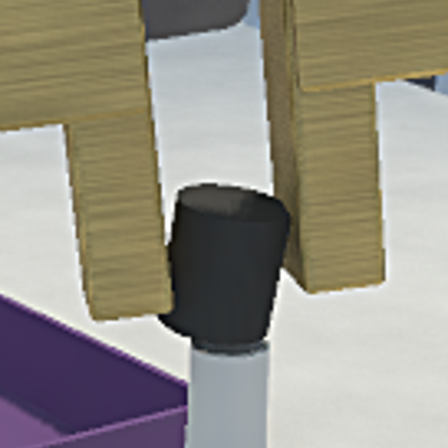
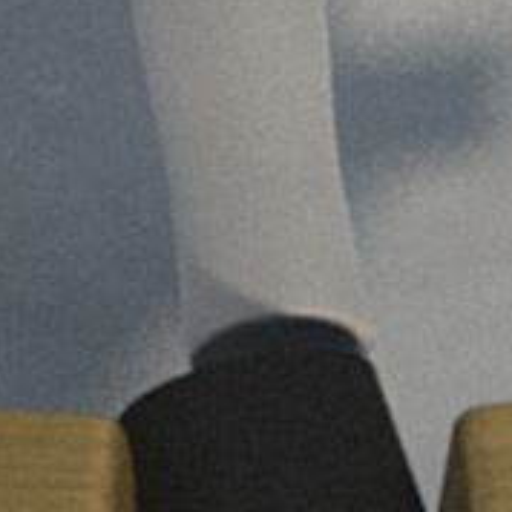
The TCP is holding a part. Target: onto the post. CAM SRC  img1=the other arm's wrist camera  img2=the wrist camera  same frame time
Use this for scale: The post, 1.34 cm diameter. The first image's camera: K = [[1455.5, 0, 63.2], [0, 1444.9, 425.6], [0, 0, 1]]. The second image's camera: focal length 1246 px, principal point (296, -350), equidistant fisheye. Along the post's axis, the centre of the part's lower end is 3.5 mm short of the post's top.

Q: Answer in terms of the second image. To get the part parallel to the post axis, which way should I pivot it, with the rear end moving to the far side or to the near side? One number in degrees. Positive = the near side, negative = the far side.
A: 5
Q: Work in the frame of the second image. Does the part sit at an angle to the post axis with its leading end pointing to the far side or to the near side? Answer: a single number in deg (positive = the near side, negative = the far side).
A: 5
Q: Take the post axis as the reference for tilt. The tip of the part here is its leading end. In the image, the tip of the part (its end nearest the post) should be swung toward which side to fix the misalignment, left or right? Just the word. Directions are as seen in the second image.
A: right
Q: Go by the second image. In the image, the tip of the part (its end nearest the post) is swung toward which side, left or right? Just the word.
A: left
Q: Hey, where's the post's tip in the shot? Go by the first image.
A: (230, 343)
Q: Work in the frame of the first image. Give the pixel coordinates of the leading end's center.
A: (212, 323)
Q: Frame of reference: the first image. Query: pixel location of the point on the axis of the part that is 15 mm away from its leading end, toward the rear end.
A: (228, 238)
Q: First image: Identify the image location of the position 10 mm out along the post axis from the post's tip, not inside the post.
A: (232, 285)
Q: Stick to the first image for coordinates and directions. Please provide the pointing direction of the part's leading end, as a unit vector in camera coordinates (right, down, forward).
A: [-0.13, 0.88, 0.45]
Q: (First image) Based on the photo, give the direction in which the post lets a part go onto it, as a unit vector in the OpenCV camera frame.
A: [0.01, 0.92, 0.38]
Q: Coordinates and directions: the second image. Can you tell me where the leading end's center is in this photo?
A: (245, 402)
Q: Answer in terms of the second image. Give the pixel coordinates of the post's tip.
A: (282, 357)
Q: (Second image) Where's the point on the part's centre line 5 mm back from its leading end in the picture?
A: (264, 465)
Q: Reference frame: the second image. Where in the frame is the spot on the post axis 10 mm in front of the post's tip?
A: (302, 479)
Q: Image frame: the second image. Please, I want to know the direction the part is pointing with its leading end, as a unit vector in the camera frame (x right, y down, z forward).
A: [-0.27, -0.56, 0.78]
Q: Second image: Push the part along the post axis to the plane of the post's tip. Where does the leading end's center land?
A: (239, 360)
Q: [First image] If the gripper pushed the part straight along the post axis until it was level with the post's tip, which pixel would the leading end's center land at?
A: (211, 343)
